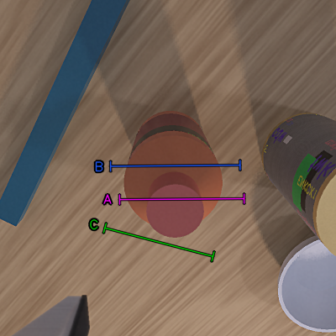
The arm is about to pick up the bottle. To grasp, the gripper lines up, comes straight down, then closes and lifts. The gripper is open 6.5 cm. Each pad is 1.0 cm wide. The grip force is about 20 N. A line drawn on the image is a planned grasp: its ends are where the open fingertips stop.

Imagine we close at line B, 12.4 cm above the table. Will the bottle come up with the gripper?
No.
